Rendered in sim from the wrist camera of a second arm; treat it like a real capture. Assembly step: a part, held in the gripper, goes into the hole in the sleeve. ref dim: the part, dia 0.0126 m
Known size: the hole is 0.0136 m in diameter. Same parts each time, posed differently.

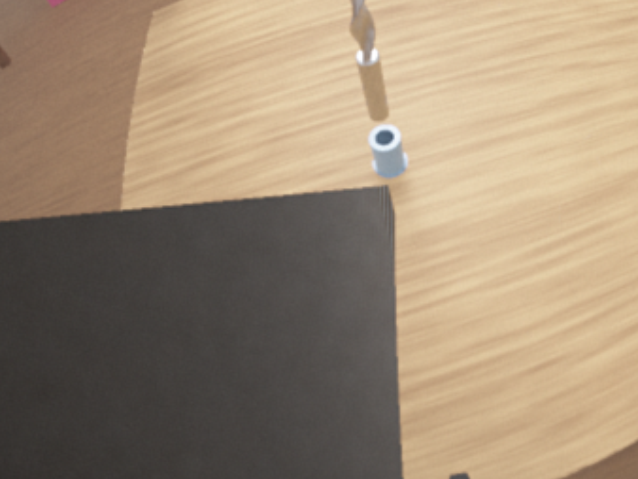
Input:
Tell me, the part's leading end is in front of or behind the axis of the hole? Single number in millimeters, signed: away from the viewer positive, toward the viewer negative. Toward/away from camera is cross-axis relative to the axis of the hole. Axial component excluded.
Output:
0.0
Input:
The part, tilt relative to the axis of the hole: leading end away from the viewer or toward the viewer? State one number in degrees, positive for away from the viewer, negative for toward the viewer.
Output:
2.6
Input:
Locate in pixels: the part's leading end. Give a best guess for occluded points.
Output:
x=379, y=114

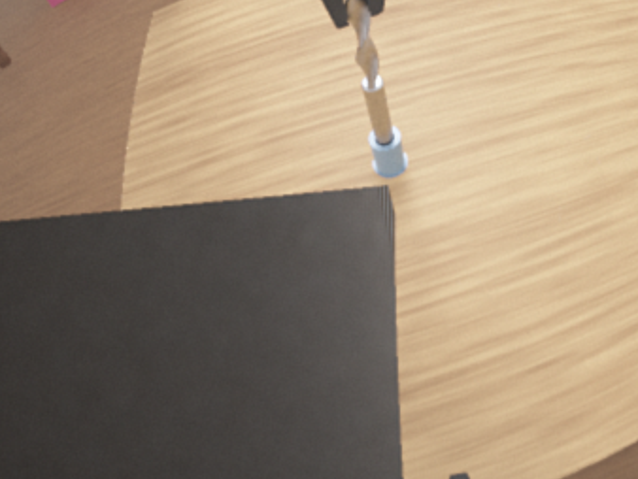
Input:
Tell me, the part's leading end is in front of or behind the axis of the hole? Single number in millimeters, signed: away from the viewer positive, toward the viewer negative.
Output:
0.0
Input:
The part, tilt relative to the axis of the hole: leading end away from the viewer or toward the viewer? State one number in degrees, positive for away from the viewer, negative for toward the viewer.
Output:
0.0
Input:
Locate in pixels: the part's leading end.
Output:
x=384, y=136

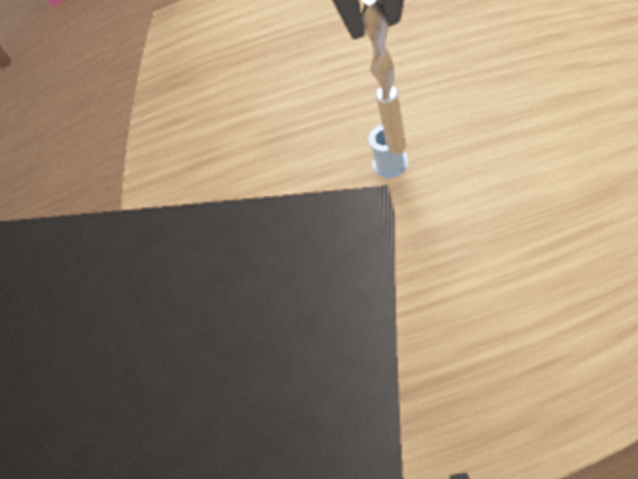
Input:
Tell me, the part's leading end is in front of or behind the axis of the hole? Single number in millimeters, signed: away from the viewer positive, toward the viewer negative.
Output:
-9.9
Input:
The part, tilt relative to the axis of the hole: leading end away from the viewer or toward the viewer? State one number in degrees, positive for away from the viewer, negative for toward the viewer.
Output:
0.0
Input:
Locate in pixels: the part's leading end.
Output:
x=396, y=146

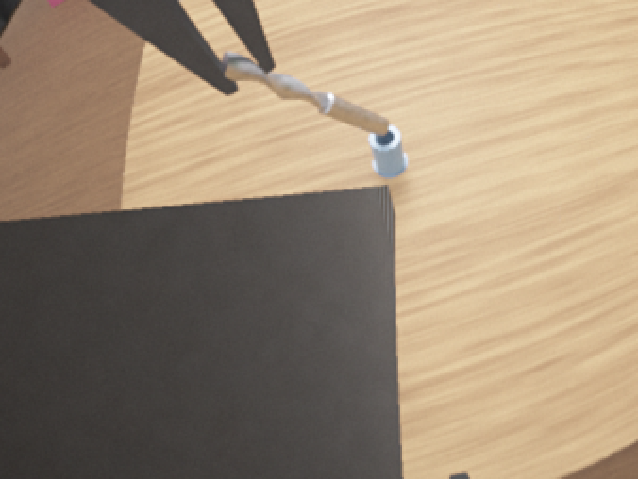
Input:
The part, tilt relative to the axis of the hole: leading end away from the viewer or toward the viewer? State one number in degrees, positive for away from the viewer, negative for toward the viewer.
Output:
10.0
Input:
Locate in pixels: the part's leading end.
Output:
x=382, y=127

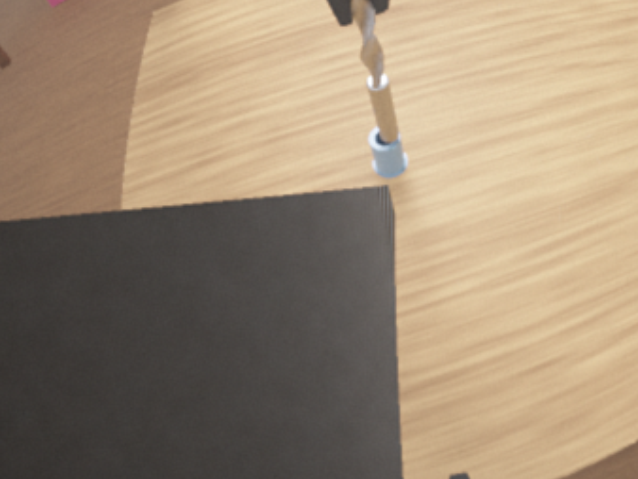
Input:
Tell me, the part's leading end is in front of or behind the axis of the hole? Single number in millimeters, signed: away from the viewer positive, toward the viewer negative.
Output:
-2.7
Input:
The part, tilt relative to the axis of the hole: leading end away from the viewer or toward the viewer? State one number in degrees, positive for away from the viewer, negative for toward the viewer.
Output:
0.3
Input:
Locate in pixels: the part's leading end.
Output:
x=389, y=135

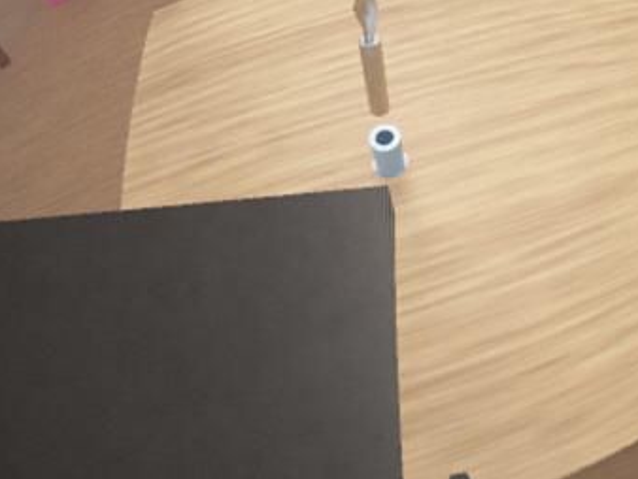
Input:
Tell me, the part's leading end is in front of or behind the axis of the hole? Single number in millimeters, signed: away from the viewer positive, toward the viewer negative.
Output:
2.3
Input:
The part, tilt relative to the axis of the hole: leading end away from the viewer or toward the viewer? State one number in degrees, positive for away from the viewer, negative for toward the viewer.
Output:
-9.4
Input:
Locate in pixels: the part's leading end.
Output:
x=379, y=111

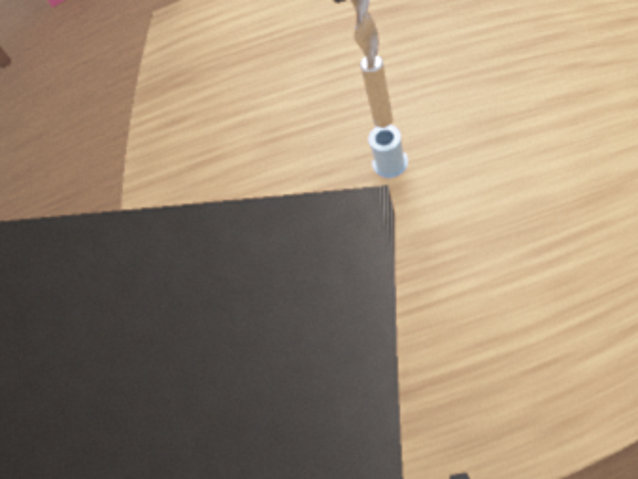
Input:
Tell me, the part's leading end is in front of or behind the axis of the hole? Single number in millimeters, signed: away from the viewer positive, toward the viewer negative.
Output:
0.2
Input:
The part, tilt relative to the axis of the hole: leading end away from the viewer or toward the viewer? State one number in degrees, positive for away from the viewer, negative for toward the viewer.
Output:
0.4
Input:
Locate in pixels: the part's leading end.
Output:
x=383, y=121

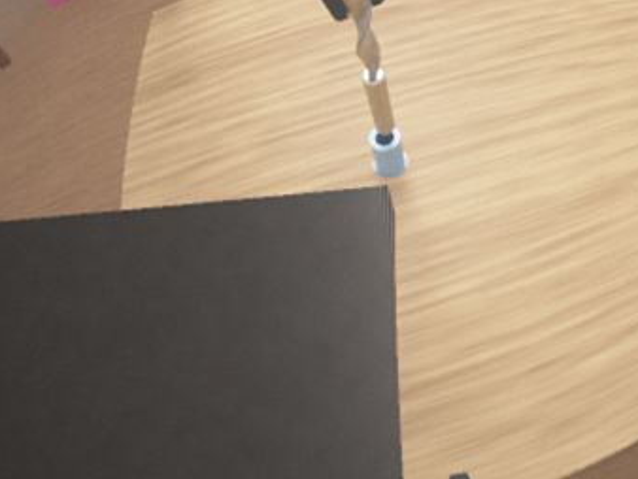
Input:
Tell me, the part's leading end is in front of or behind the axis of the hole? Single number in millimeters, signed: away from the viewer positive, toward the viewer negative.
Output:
-1.0
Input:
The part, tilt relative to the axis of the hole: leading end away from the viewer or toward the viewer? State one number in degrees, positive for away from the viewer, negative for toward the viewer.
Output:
3.9
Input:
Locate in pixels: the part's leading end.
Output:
x=385, y=127
